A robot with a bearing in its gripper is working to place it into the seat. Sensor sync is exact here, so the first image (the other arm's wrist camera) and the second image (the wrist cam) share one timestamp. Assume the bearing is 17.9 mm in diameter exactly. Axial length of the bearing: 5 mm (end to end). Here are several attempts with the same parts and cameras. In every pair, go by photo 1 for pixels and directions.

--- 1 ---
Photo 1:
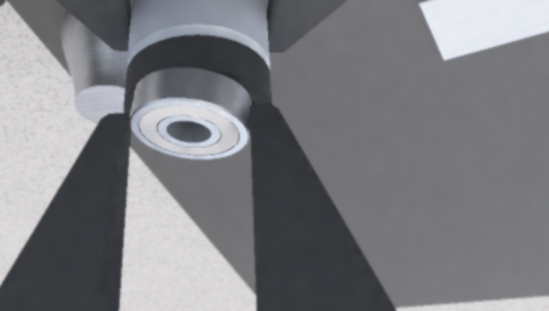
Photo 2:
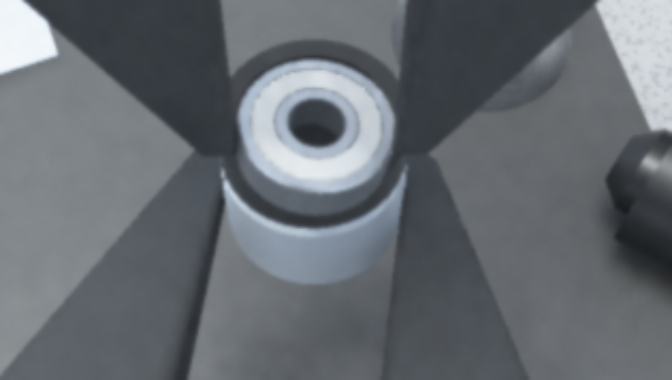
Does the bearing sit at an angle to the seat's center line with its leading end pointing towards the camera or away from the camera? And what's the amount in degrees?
1° towards

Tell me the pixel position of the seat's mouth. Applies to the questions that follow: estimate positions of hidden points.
(197,112)

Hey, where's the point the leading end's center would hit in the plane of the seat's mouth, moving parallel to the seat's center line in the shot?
(193,95)

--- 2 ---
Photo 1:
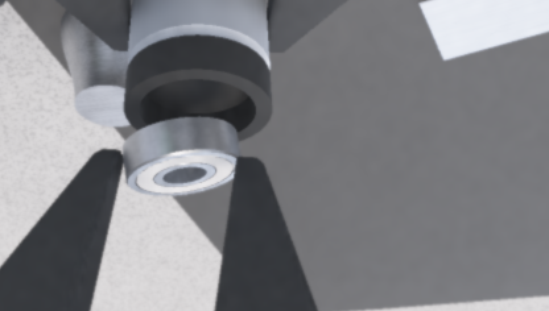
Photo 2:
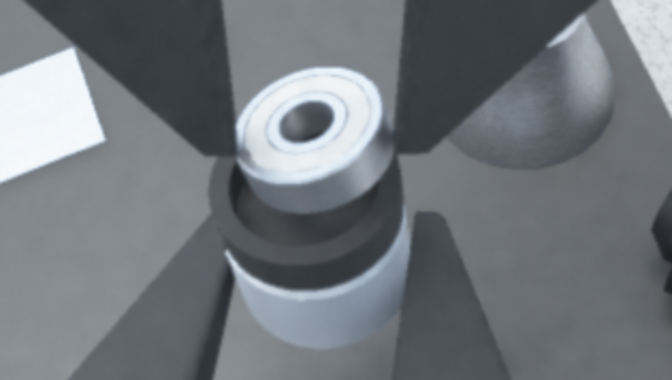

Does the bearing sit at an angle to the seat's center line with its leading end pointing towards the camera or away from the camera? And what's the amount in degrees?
6° towards

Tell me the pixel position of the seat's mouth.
(197,112)

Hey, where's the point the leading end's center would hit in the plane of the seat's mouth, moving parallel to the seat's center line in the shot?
(180,112)

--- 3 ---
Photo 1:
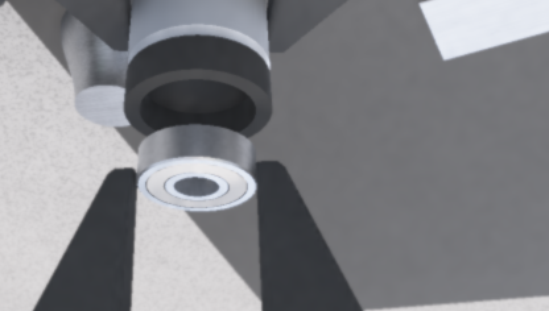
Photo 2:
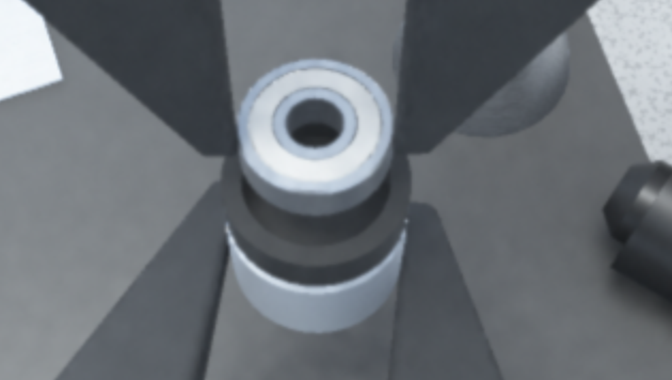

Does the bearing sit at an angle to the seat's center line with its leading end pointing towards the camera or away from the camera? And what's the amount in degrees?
0°

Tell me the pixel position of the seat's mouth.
(197,112)

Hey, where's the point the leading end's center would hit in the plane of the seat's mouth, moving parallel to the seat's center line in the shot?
(197,112)

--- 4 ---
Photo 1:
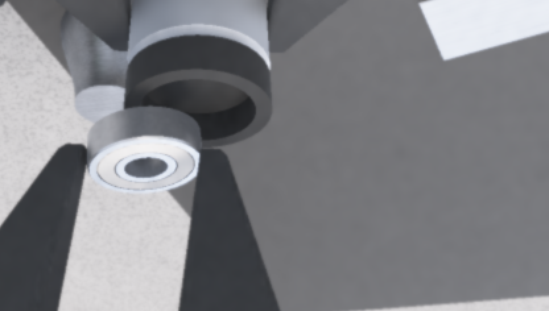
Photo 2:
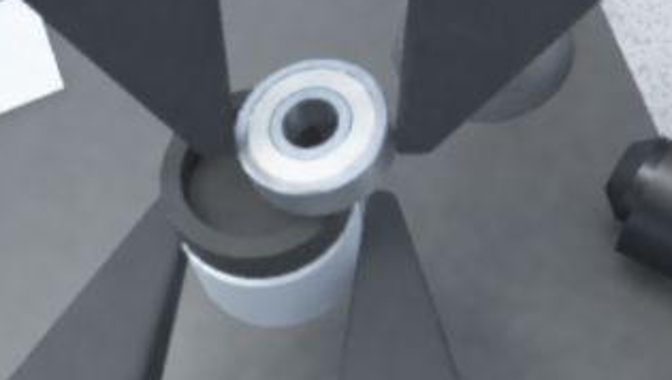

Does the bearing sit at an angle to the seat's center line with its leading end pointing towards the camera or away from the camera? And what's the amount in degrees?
1° away

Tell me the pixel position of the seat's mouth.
(197,112)

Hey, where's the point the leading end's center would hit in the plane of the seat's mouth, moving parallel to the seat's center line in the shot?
(145,115)

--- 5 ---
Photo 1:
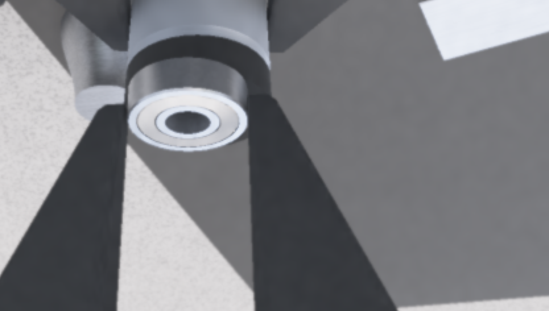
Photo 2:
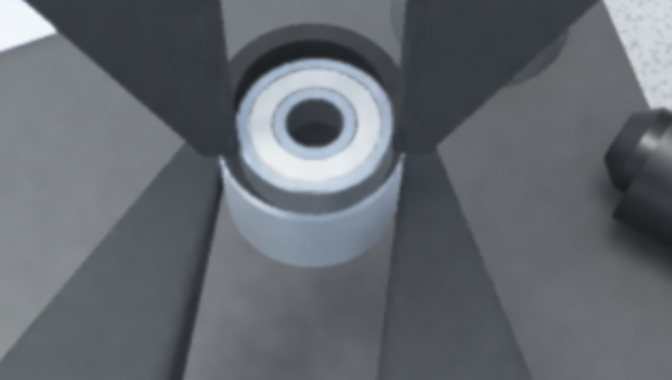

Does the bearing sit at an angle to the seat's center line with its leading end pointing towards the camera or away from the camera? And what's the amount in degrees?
0°

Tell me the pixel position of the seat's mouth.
(197,112)

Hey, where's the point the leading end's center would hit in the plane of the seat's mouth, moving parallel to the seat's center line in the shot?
(187,90)
